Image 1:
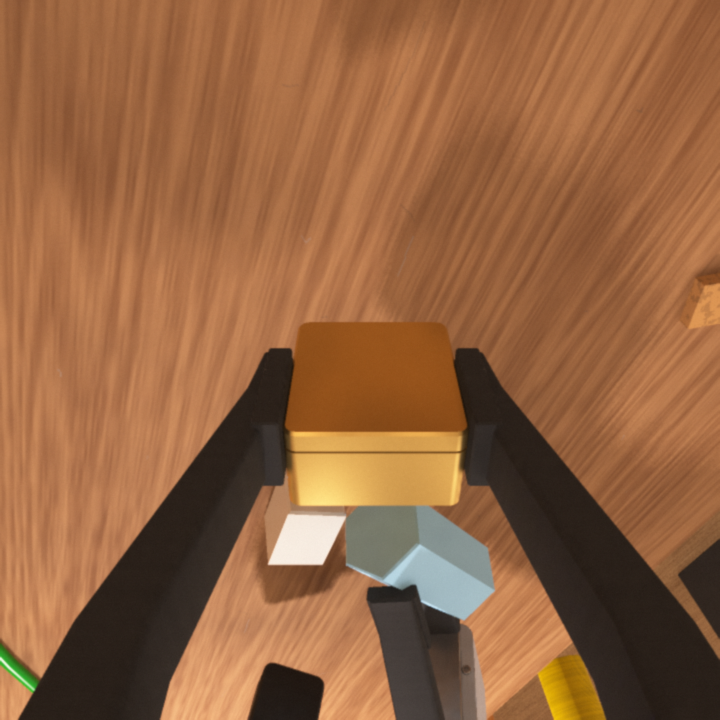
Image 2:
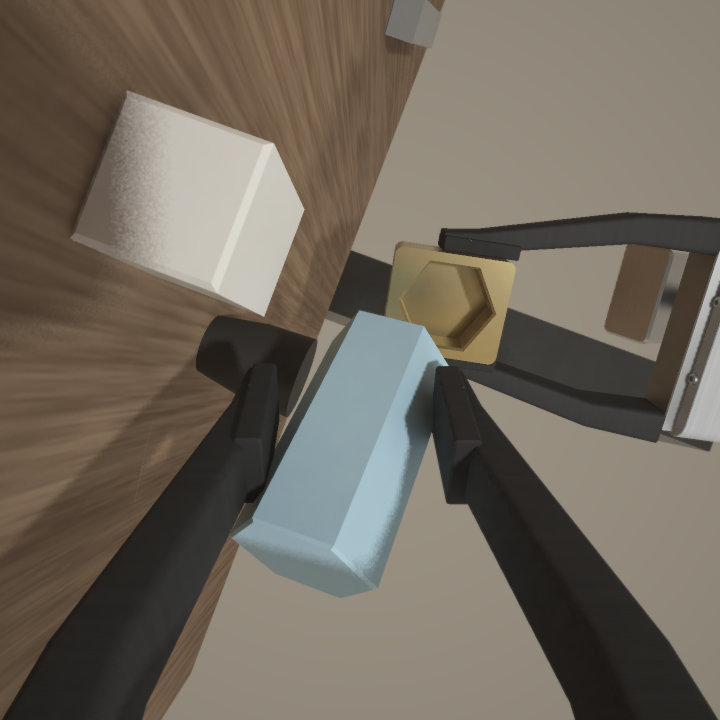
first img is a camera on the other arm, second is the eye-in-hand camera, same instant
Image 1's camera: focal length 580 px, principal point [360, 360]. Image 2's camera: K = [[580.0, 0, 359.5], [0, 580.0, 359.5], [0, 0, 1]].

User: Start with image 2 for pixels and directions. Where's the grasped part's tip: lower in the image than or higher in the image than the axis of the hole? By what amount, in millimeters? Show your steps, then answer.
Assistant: Tip at [391, 354], hole at [446, 307]
Gap along the axis ≈ 68.5 mm
Pushed straight in, it lands at [391, 307]
Its miss has a component of 1.3 px down in the image
Scale that way ≈ 2.39 px/mm
Offset = 1.3 / 2.39 = 0.5 mm
So: 0.5 mm lower
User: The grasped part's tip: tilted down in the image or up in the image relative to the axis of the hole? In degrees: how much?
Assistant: 32° up
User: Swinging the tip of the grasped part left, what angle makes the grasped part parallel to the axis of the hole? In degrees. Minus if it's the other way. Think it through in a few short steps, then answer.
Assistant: Tip at [391, 354]
50 mm back along its center line: [327, 499]
If it were straight, that would be at [391, 418]
The difference has a component of 66.4 px left
At about 4.28 px/mm, that's 66.4 / 4.28 = 15.5 mm
Its back end leans asin(15.5 / 50) = 18° that way, so its tip points right
So: +18
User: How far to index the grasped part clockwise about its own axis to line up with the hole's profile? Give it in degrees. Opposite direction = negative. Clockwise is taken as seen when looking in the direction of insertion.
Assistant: +3
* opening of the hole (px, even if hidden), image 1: [372, 438]
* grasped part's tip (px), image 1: [379, 530]
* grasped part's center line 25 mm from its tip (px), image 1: [412, 549]
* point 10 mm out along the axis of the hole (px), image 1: [372, 463]
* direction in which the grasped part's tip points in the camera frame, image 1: [-0.57, -0.51, -0.65]
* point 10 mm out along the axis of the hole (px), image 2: [449, 312]
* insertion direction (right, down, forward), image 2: [0.05, -0.29, 0.96]
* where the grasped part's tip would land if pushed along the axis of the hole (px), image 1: [383, 389]
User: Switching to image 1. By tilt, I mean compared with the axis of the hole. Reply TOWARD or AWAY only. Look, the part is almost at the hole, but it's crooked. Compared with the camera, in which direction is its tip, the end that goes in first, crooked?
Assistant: TOWARD
